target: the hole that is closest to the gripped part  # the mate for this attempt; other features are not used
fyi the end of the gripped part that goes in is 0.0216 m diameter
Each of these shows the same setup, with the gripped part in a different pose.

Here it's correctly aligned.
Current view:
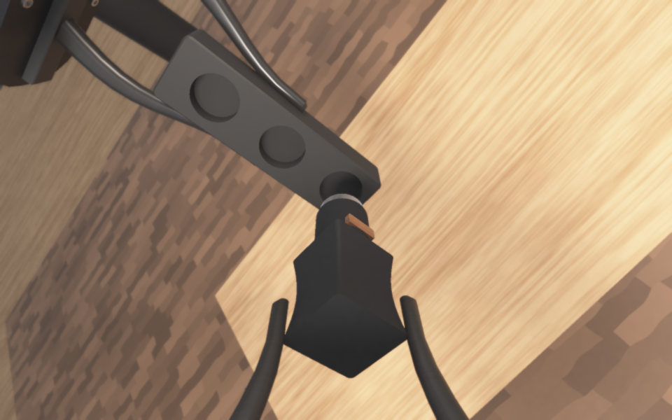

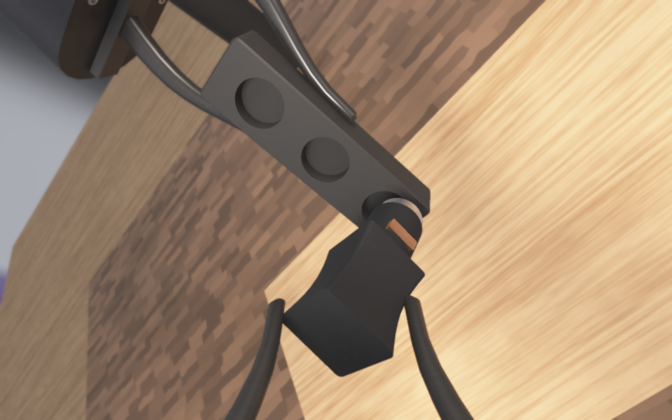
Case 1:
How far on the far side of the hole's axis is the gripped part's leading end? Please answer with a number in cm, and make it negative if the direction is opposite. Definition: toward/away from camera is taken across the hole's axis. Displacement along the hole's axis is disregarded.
-0.06
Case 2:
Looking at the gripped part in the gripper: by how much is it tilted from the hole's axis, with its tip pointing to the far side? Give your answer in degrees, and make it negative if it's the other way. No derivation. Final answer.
-1
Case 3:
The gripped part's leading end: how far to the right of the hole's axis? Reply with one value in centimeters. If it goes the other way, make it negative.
+0.77
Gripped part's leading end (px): x=400, y=217
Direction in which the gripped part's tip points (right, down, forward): [0.41, -0.50, 0.76]

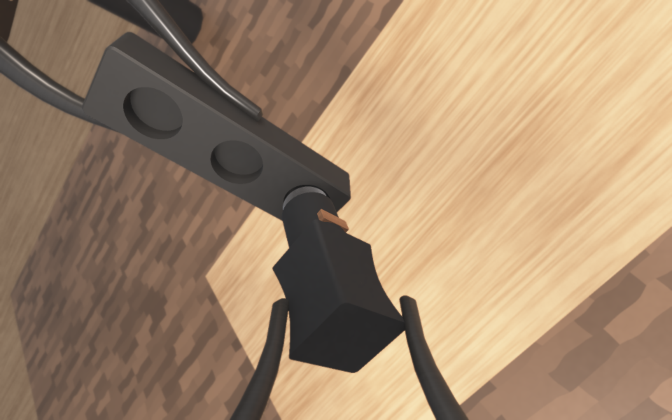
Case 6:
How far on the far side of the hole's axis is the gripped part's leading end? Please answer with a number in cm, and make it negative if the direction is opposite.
-0.19
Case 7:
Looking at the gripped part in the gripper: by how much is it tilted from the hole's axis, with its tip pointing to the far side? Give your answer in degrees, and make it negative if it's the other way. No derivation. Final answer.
+3
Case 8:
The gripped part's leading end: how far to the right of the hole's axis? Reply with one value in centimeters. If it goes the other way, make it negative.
-0.09
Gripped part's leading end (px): x=305, y=204
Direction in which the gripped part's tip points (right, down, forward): [-0.25, -0.60, 0.76]
